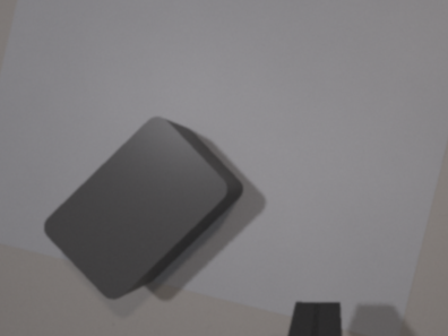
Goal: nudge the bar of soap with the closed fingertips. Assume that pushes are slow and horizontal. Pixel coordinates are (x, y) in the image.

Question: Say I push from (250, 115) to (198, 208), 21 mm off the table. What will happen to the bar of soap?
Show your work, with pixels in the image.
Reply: In the image, it goes mostly down.
The center of mass is at (150, 206). Projected to the push's height, it's at (140, 207).
The push's line passes right of the center of mass.
Pushing down, right of the center of mass, turns it clockwise.
Answer: It slides, and turns clockwise by about 30° (seen from above).
